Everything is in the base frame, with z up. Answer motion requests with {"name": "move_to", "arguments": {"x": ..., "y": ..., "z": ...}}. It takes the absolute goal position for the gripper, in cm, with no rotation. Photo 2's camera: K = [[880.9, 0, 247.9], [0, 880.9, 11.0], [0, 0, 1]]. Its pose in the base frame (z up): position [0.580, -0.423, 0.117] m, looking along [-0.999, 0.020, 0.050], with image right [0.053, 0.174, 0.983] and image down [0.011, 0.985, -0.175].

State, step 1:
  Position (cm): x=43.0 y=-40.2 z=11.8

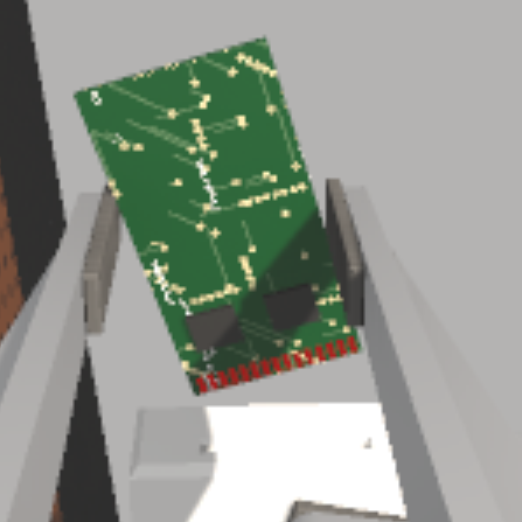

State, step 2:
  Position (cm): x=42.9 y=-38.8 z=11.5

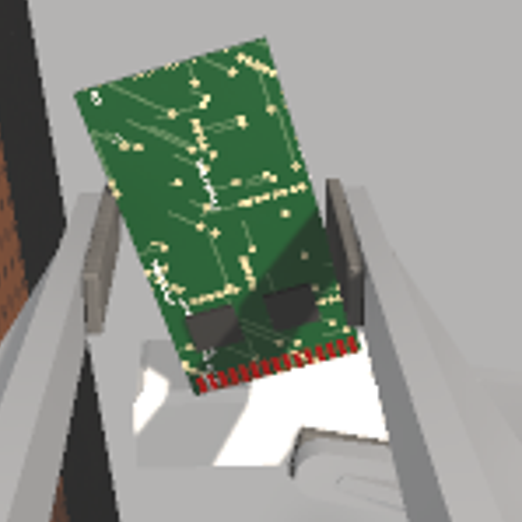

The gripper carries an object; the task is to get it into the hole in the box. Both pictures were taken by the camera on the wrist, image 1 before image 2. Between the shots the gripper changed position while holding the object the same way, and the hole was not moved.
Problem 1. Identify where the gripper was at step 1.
x=43.0 y=-40.2 z=11.8
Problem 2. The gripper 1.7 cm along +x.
{"name": "move_to", "arguments": {"x": 44.6, "y": -38.8, "z": 11.5}}
